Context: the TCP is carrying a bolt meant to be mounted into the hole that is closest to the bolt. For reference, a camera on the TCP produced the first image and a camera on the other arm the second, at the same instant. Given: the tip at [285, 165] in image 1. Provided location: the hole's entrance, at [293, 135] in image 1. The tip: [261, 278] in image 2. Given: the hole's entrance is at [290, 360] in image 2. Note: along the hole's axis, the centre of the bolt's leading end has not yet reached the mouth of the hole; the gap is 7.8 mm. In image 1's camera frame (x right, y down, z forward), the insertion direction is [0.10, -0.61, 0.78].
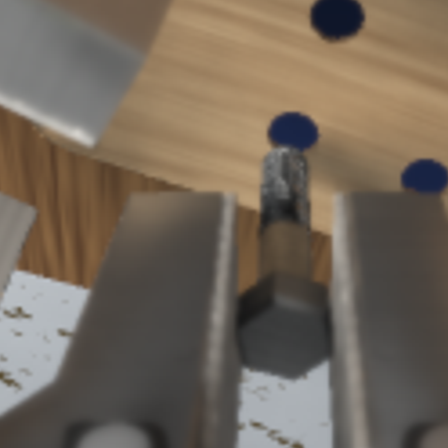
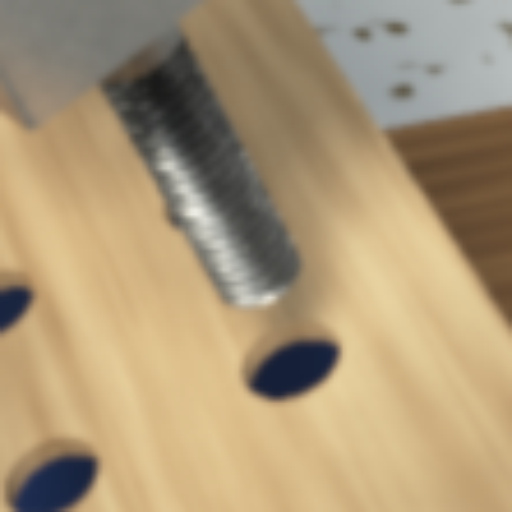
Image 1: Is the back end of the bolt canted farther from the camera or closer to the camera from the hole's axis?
closer
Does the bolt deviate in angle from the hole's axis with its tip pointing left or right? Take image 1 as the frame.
left
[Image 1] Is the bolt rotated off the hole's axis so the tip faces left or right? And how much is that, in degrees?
5.5° left
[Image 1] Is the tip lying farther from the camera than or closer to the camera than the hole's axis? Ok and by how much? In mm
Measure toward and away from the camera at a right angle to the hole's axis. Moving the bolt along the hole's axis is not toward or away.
1 mm farther
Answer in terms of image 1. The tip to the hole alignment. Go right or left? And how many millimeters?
0 mm
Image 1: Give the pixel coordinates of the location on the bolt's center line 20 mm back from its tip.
[285, 248]
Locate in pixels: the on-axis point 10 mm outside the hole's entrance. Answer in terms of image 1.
[285, 169]
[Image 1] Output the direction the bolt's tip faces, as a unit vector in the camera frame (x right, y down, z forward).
[0.00, -0.61, 0.79]
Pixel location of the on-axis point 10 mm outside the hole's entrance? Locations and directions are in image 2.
[240, 258]
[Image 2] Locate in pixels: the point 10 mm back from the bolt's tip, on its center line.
[198, 163]
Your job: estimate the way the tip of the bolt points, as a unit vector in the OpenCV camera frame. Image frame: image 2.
[0.44, 0.70, 0.56]
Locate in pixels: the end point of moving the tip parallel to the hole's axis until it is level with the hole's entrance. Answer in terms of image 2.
[299, 357]
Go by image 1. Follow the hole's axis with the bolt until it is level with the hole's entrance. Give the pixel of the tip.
[290, 138]
